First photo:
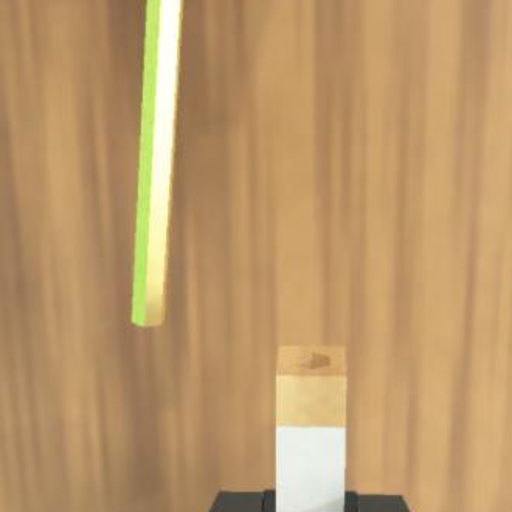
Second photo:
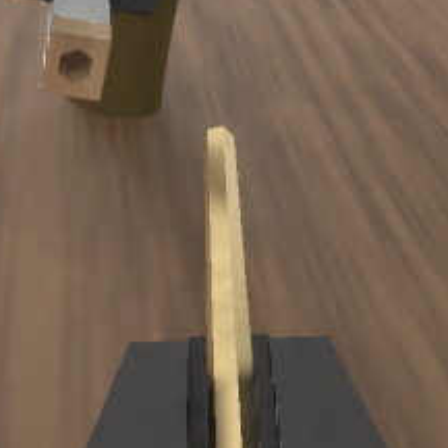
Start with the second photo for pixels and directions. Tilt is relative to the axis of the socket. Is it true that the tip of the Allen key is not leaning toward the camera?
Yes

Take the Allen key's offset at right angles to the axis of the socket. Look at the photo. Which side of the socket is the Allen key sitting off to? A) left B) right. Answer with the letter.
B

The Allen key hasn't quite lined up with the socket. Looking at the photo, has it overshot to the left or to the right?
It has overshot to the right.

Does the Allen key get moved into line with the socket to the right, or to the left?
left

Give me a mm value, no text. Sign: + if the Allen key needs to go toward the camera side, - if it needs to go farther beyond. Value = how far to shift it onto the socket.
9

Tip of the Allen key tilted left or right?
Right
